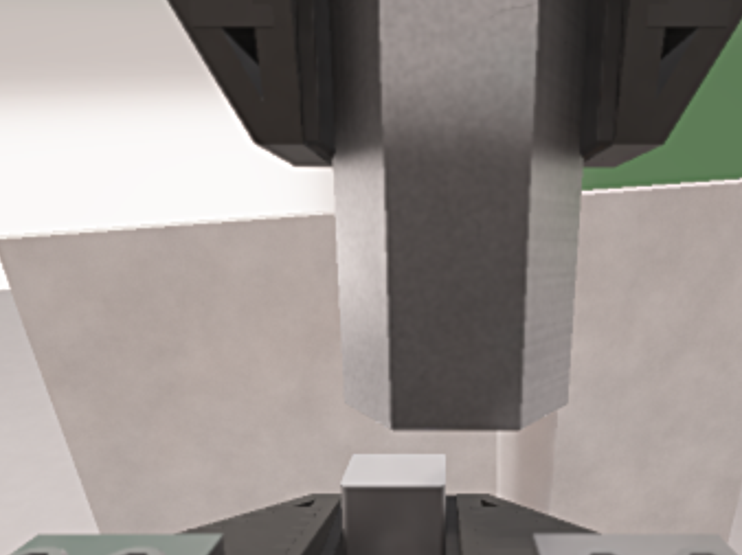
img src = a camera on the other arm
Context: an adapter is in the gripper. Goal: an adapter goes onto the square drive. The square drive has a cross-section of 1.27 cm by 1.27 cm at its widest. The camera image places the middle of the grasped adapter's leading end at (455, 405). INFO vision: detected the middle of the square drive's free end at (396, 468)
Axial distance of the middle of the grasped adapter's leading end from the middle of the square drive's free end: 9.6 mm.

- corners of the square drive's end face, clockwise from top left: (353, 453), (445, 453), (445, 485), (339, 485)
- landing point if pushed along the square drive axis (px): (455, 483)

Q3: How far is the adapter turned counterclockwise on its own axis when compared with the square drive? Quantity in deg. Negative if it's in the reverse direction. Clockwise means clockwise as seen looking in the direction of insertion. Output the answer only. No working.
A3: -31

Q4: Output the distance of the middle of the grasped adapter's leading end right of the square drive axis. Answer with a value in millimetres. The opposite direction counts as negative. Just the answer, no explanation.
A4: 7.3

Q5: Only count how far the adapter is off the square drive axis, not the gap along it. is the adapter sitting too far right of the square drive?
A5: yes

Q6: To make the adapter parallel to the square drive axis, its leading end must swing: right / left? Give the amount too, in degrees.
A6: 0°

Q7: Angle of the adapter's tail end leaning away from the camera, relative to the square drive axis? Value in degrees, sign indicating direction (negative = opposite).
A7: 0

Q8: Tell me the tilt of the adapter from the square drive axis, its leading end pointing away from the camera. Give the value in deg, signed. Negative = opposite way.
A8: 0

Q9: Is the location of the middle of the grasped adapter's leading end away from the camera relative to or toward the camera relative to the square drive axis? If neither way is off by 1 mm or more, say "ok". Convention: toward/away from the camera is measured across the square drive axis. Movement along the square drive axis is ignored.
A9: toward

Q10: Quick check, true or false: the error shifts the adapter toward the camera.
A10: True

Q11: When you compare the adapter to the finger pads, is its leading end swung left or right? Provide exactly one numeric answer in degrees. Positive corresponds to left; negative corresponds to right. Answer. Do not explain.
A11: 0
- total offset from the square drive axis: 9.3 mm
